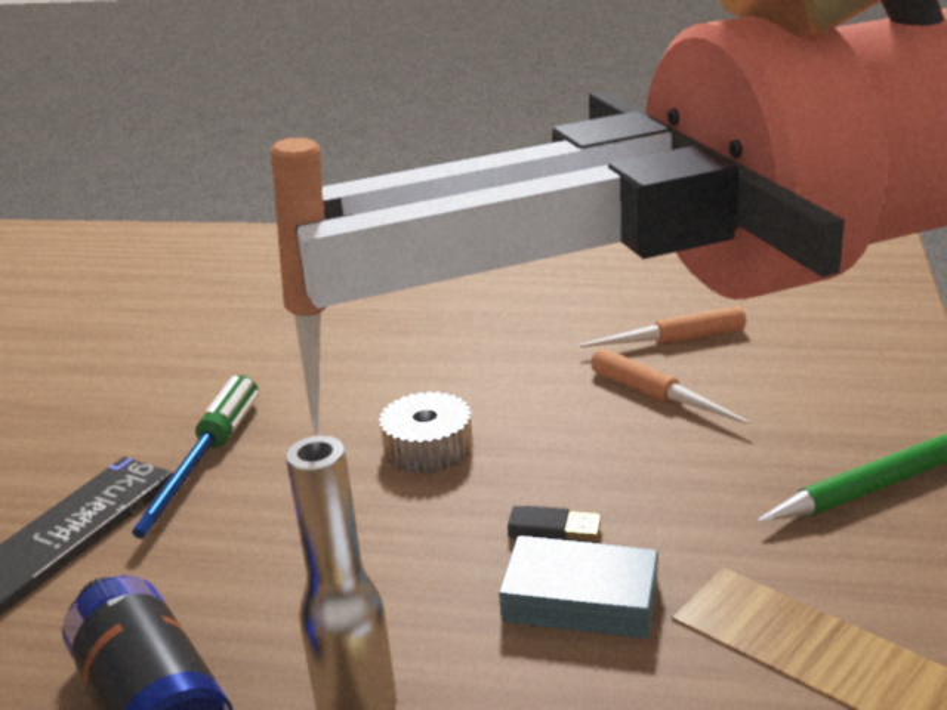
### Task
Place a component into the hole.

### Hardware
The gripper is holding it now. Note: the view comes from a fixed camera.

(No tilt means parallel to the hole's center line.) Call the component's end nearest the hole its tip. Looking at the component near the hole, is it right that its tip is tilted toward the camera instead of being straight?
No

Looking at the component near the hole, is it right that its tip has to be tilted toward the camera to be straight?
Yes

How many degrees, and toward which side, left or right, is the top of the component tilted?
4.2 degrees, right

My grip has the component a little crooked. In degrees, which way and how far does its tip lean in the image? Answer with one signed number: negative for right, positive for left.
4.2°

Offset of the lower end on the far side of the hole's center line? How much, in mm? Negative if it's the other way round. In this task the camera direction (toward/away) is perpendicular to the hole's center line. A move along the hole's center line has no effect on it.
3.5

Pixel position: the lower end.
(316, 433)

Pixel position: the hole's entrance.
(315, 451)

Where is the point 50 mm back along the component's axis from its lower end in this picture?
(304, 275)

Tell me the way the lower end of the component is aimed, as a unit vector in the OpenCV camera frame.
[-0.01, 0.87, 0.50]

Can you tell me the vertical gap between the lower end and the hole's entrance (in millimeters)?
3.8 mm

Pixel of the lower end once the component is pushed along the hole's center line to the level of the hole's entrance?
(317, 444)
